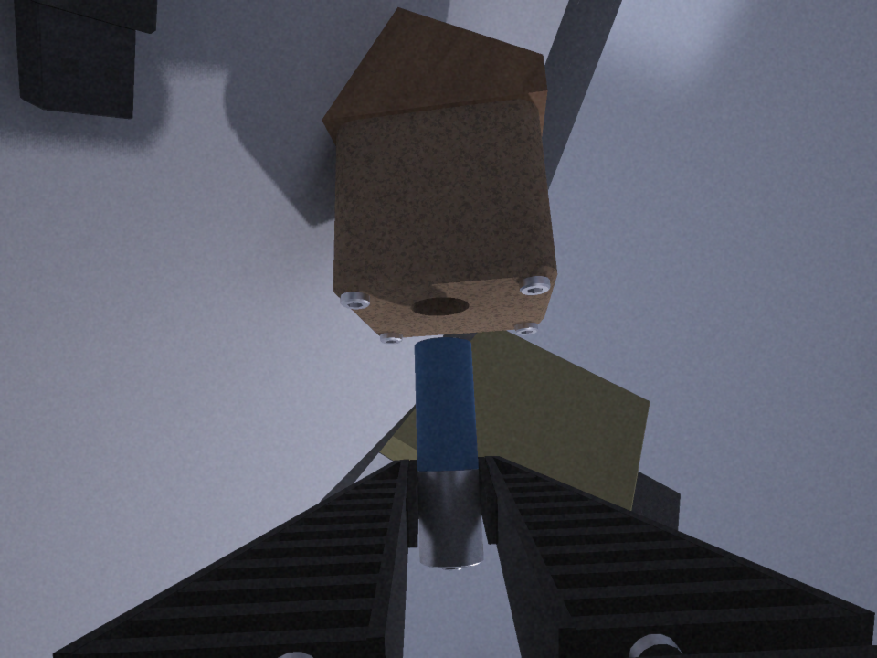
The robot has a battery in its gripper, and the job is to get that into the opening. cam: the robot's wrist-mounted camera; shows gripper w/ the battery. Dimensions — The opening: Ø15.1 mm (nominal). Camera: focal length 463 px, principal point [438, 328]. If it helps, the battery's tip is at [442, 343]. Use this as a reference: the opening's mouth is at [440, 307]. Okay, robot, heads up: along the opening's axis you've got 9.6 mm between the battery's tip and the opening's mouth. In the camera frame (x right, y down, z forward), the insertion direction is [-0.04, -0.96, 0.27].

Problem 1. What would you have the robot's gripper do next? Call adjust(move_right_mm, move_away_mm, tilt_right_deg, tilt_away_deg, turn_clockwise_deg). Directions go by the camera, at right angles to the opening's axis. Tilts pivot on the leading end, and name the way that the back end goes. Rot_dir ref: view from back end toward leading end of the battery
adjust(-0.3, -0.1, 0, 0, 0)
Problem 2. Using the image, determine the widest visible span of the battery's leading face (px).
57 px
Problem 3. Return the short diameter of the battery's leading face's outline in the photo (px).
14 px
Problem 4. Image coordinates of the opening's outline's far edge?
[440, 315]
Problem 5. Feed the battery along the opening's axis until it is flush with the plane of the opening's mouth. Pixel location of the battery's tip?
[441, 307]
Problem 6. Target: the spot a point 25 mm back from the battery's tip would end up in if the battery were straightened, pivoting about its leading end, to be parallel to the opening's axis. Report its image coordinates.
[447, 445]
